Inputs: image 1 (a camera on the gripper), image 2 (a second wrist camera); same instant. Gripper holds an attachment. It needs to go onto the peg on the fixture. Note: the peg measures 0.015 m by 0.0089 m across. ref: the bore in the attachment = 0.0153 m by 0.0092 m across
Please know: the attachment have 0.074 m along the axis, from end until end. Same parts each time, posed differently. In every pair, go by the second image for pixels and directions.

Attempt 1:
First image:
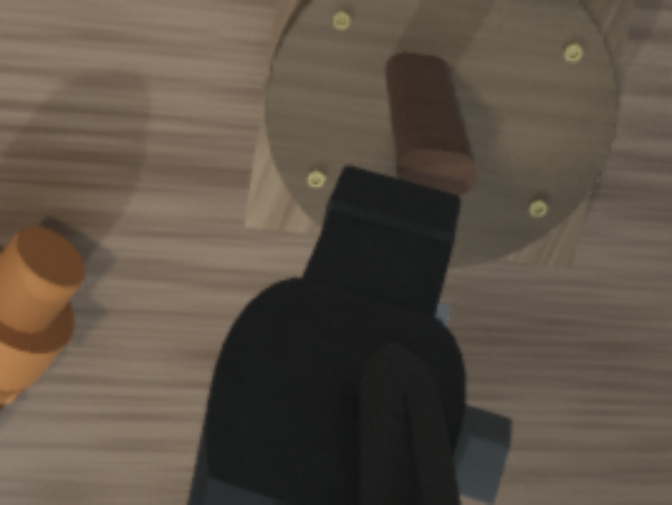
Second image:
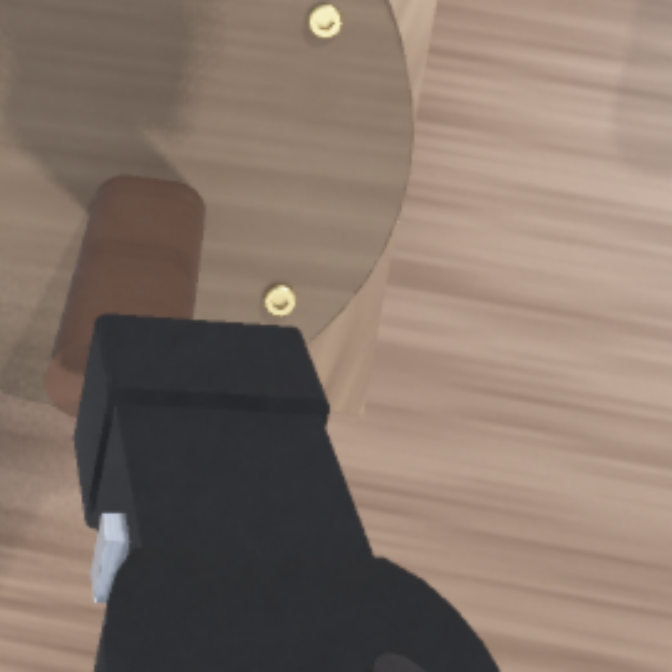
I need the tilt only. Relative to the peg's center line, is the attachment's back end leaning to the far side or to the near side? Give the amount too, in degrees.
1° to the far side

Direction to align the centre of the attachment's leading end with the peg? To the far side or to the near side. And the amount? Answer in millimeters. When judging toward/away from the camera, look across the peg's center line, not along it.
6 mm to the far side

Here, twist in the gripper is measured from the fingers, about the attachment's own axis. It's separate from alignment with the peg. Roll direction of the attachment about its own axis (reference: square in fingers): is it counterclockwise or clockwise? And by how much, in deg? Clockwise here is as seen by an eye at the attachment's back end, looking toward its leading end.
26° counterclockwise
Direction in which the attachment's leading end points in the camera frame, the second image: [-0.21, -0.31, 0.93]
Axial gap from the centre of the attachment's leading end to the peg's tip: 8 mm

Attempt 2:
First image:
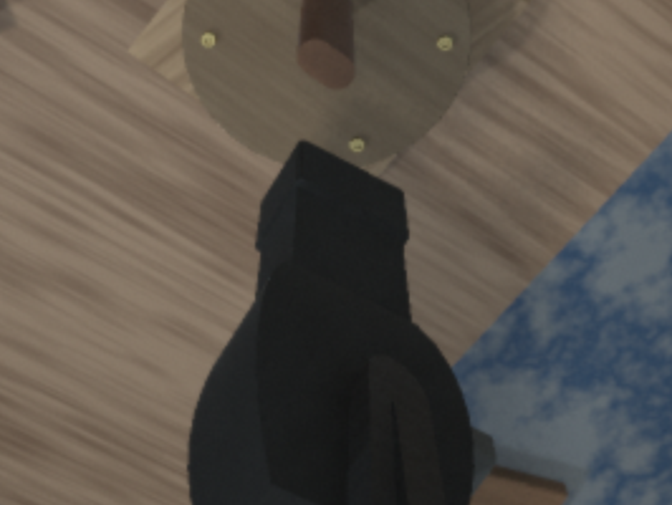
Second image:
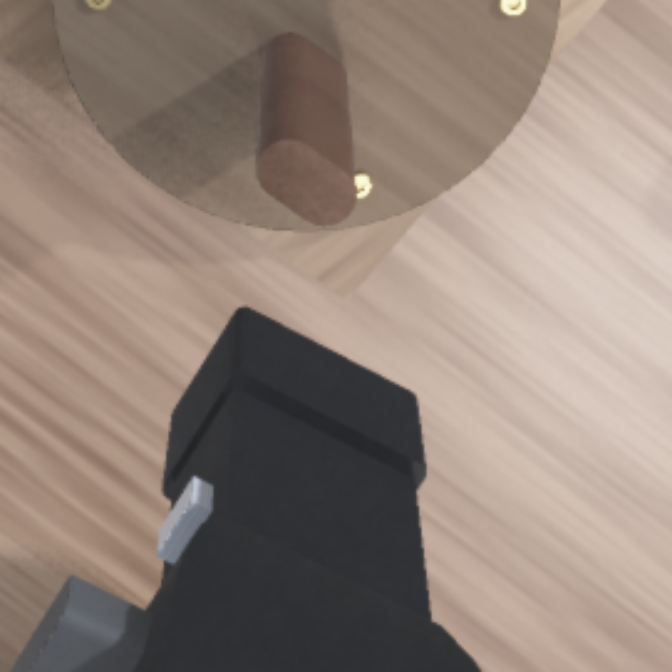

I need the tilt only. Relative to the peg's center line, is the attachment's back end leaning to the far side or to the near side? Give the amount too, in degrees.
0°

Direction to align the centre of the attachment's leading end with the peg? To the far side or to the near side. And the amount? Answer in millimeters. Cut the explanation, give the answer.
0 mm

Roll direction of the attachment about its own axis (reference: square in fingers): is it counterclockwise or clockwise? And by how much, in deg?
8° counterclockwise
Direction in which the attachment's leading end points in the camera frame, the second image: [-0.01, -0.26, 0.97]
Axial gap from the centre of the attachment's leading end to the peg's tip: 58 mm

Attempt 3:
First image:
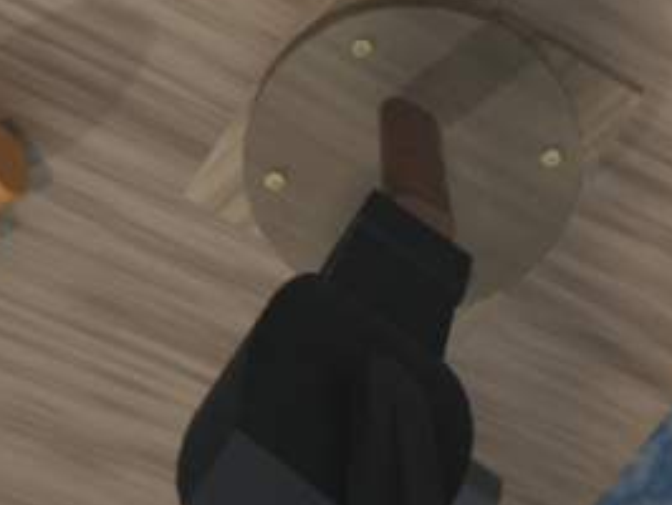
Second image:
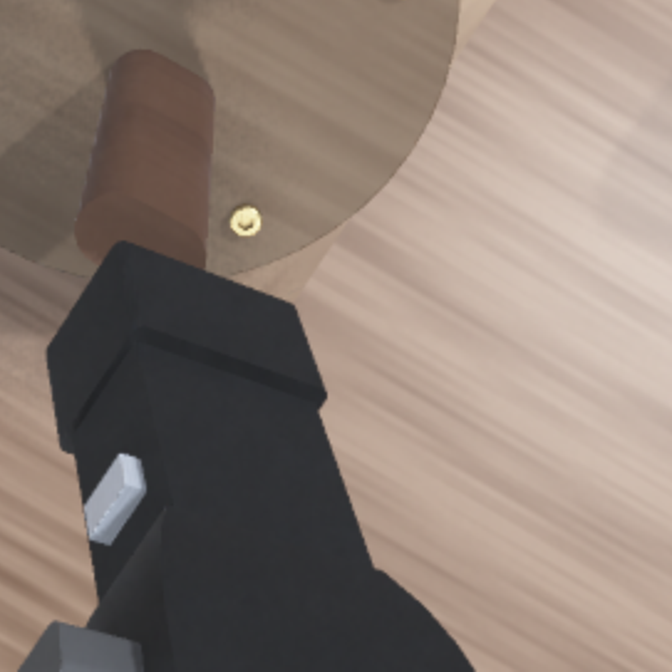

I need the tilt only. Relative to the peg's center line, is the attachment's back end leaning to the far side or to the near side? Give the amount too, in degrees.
8° to the far side

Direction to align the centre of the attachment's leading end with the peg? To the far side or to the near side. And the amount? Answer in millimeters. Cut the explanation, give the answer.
2 mm to the near side

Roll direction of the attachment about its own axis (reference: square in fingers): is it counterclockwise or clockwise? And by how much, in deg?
7° counterclockwise
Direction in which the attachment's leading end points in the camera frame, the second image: [-0.23, -0.42, 0.88]
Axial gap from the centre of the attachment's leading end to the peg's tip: 14 mm
